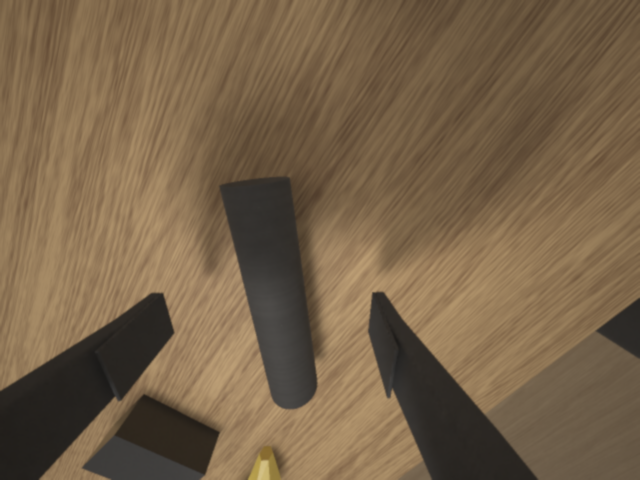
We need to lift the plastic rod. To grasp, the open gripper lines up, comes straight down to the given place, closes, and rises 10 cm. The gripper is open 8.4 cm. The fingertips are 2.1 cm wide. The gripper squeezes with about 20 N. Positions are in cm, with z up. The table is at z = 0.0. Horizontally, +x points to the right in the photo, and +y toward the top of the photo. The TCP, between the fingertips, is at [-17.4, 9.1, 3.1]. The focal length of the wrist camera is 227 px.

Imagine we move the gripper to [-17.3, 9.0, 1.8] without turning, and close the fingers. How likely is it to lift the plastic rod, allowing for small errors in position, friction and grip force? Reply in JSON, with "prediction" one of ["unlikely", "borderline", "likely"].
{"prediction": "borderline"}

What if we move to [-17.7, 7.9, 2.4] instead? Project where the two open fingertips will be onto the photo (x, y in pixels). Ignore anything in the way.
[177, 325] and [356, 324]
